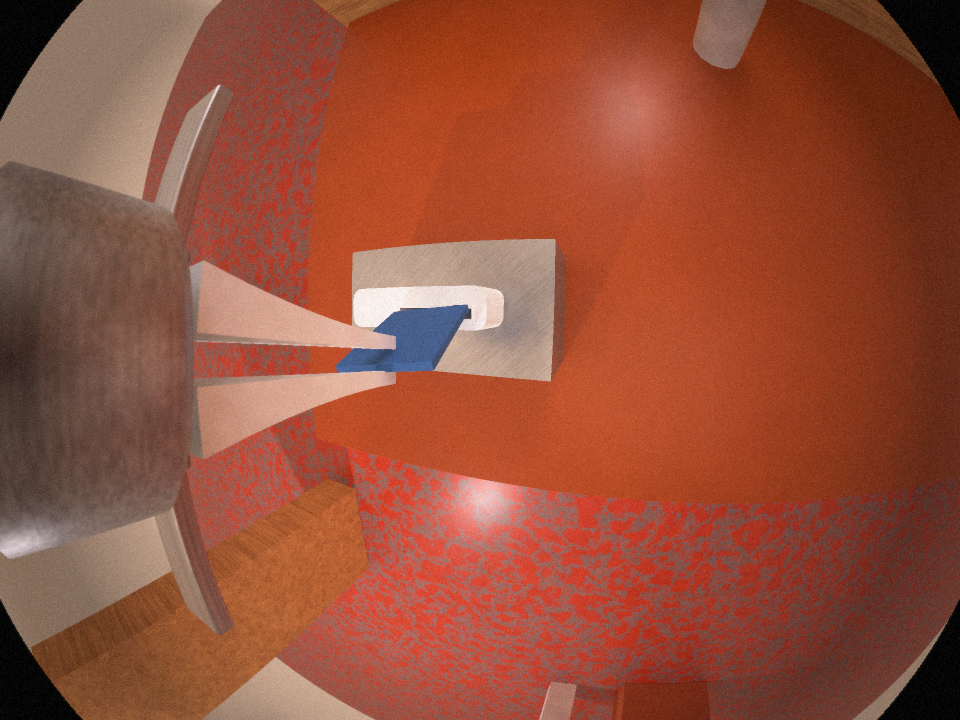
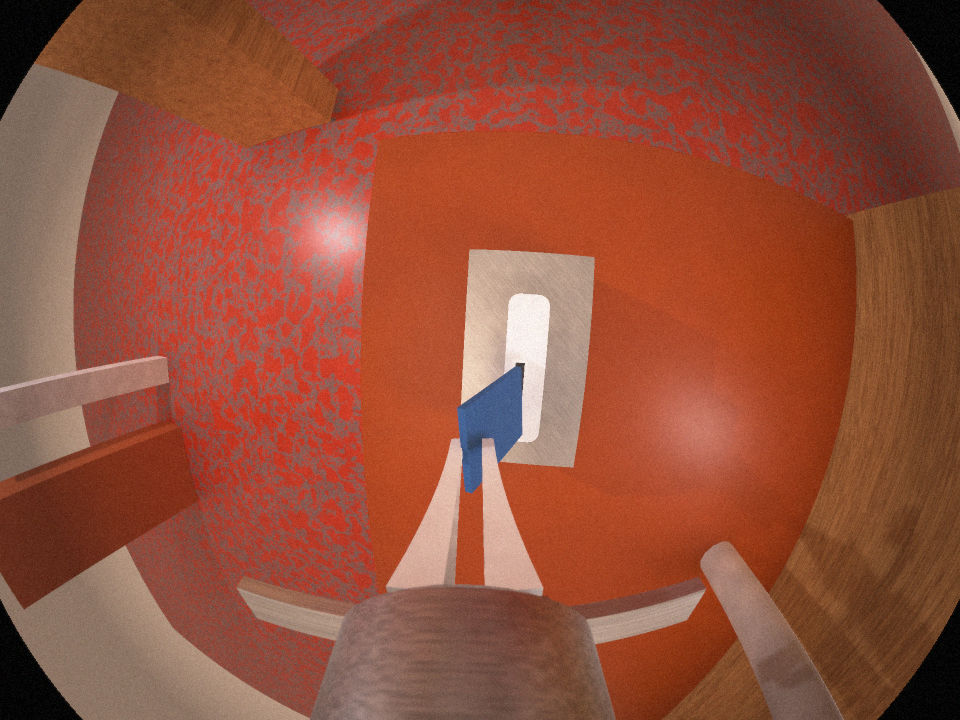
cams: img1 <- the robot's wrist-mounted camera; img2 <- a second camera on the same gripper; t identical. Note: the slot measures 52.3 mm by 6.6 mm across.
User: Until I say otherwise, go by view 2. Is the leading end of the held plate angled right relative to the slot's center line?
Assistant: yes
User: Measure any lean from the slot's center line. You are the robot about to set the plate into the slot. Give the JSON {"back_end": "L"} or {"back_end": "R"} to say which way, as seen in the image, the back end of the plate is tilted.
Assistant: {"back_end": "L"}
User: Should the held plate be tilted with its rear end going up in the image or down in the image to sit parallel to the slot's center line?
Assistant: up
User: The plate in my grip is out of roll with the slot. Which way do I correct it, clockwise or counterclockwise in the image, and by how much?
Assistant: Clockwise, by 4°.
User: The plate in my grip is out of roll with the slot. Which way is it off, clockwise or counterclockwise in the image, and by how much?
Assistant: Counterclockwise, by 4°.
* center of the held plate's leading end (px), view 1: [430, 311]
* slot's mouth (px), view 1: [433, 313]
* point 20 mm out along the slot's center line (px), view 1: [418, 313]
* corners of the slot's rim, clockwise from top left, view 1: [399, 308], [471, 308], [471, 319], [399, 317]
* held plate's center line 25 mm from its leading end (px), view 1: [416, 326]
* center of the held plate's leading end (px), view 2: [519, 401]
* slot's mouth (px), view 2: [517, 399]
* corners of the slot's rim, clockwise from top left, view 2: [515, 362], [524, 363], [518, 435], [509, 434]
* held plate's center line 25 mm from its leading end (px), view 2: [504, 416]
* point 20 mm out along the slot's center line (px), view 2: [516, 407]
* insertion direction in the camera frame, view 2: [0.14, -0.14, 0.98]
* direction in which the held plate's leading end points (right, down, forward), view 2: [0.47, -0.25, 0.85]
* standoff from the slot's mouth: 0.0049 m
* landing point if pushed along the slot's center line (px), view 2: [519, 399]
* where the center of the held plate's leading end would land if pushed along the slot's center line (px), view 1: [433, 310]
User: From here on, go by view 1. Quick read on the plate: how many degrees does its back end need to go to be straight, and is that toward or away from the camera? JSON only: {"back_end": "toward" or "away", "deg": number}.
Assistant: {"back_end": "away", "deg": 8}
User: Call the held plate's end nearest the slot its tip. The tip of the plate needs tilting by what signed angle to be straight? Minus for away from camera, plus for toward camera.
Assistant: +8°
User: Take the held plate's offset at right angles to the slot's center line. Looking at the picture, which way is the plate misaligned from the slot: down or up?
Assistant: Up
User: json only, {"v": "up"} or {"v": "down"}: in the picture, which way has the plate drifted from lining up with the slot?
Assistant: {"v": "up"}
